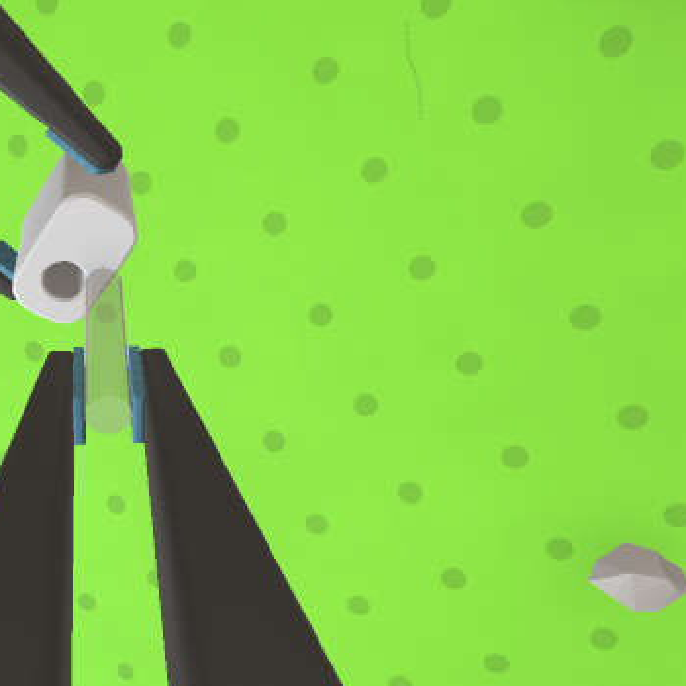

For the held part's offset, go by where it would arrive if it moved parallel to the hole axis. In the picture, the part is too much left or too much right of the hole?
Too much right
